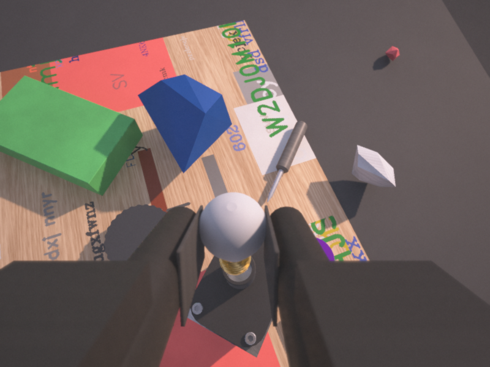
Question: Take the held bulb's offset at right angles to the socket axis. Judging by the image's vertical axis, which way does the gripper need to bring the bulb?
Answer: Up

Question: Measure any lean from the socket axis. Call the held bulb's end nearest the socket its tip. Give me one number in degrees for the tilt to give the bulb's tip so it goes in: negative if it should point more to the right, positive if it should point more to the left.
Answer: -1.6°

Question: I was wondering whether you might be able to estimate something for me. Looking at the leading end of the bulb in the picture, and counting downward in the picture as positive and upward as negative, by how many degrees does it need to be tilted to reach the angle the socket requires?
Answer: -14.6°

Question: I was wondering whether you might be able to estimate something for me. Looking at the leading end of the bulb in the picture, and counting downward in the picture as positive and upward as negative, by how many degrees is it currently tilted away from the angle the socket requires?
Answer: +14.6°
